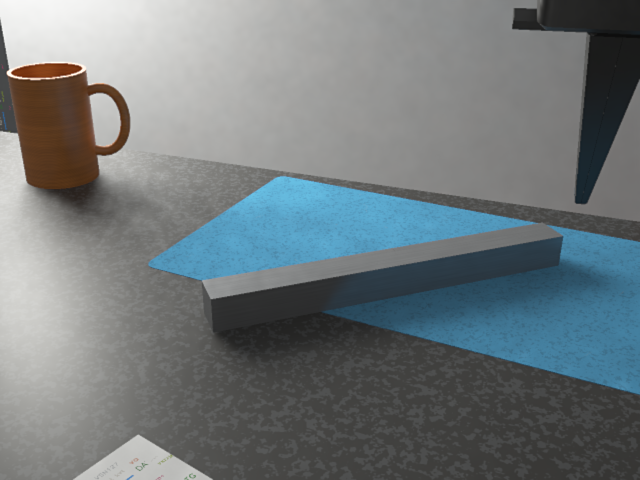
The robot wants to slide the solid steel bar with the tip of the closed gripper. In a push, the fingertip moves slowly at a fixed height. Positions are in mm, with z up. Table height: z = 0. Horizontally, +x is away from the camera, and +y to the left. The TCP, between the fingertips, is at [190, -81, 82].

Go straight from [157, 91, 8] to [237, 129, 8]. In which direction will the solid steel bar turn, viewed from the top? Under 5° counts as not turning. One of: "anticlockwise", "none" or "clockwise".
clockwise
